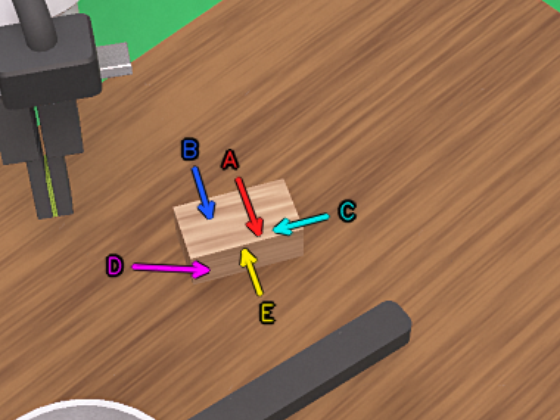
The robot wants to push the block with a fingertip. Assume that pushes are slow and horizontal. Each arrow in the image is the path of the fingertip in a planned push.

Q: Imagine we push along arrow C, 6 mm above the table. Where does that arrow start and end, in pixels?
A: From (326, 216) to (276, 229)

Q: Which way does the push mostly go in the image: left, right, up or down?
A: left

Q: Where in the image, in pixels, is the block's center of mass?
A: (238, 231)

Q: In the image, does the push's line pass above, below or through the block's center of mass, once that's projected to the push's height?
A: Through it

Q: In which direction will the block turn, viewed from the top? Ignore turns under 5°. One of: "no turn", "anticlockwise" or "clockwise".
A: no turn
